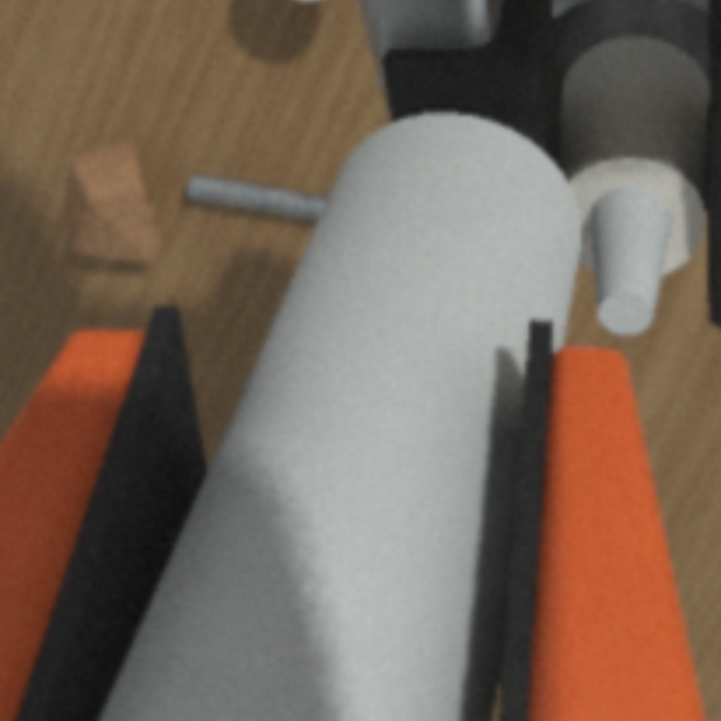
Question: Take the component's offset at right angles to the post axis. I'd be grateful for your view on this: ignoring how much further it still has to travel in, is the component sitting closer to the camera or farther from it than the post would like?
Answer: closer
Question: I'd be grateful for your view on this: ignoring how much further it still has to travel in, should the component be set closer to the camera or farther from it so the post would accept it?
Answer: farther
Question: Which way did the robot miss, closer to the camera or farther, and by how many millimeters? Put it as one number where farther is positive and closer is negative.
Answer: -6.1 mm
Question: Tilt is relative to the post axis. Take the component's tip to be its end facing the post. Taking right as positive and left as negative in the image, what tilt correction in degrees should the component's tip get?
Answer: -3°
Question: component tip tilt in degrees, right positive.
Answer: 3
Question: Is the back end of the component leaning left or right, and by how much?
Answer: Left, 3°
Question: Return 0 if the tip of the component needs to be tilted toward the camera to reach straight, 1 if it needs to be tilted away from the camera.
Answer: 0
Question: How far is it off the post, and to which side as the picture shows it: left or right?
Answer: 9.4 mm to the left
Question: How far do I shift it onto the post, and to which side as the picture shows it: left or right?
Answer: 9.4 mm to the right
